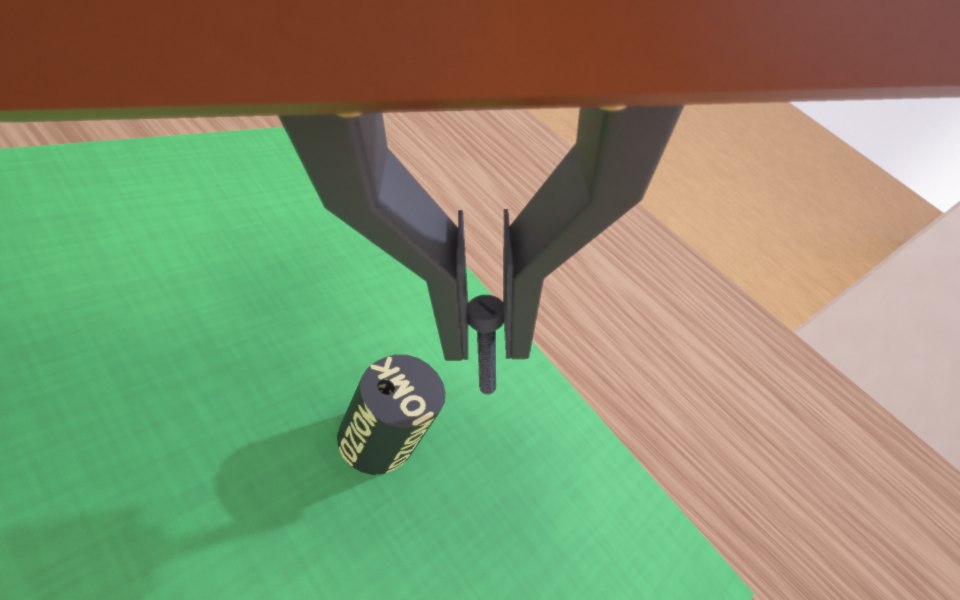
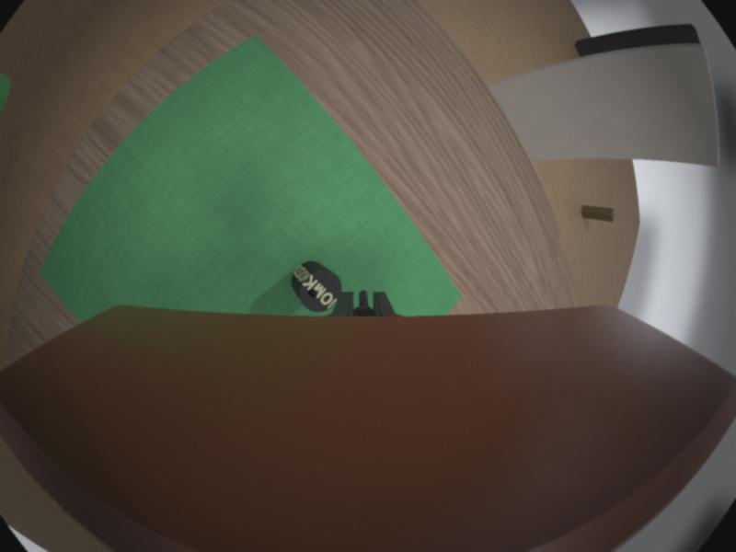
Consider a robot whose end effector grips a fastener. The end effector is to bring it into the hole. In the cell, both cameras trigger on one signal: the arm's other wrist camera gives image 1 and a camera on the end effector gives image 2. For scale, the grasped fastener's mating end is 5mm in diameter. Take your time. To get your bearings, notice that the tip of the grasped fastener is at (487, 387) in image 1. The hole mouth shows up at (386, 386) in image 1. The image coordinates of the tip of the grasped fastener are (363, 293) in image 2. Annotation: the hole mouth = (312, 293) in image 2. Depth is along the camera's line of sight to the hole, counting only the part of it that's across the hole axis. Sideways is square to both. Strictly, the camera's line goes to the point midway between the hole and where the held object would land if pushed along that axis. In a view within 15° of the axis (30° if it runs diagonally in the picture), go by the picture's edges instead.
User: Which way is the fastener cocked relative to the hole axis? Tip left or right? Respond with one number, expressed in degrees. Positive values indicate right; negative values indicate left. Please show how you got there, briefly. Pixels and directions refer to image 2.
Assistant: Tip at (363, 293)
30 mm back along its center line: (363, 314)
If it were straight, that would be at (389, 311)
The difference has a component of 23.8 px left
At about 1.94 px/mm, that's 23.8 / 1.94 = 12.3 mm
Its back end leans asin(12.3 / 30) = 24° that way, so its tip points right
Answer: 24
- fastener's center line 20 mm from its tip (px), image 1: (486, 344)
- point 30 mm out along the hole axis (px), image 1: (419, 322)
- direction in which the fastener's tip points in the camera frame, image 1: [0.02, 0.68, 0.73]
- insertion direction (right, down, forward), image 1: [-0.39, 0.64, 0.66]
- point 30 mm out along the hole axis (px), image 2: (327, 311)
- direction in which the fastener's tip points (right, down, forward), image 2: [0.00, -0.24, 0.97]
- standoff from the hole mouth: 11.0 mm
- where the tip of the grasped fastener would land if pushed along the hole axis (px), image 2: (355, 288)
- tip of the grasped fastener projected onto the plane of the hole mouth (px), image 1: (473, 407)
